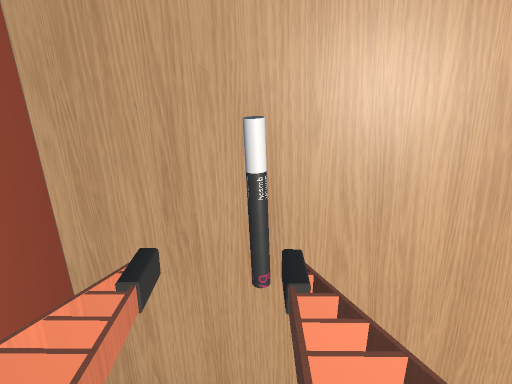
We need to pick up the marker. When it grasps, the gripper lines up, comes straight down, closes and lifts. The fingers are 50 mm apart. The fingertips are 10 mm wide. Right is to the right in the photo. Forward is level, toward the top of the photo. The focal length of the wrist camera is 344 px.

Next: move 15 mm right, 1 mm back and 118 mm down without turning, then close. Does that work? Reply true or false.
false

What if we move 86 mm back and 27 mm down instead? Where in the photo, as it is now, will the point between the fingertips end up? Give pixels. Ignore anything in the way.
(230, 371)

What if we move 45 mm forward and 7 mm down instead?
(218, 149)

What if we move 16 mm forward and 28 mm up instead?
(210, 264)

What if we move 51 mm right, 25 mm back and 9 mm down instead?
(336, 301)

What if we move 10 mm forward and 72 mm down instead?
(232, 185)

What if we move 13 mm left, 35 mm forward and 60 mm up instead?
(125, 263)

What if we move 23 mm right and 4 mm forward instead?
(277, 252)
